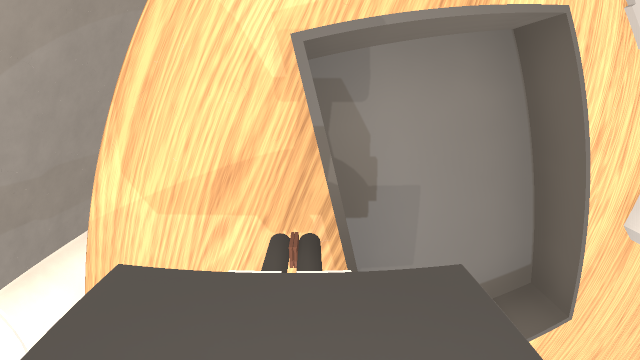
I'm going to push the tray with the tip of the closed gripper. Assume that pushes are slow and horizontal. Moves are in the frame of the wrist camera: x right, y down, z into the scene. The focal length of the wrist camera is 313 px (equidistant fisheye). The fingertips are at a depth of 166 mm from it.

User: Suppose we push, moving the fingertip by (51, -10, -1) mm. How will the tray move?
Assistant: It slides along with almost no turn.

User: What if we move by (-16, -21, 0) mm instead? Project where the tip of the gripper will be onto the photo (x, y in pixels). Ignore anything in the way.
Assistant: (264, 202)

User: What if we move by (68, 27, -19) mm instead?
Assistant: (426, 296)

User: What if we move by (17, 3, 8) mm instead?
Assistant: (326, 243)

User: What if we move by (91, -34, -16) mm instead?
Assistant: (469, 177)
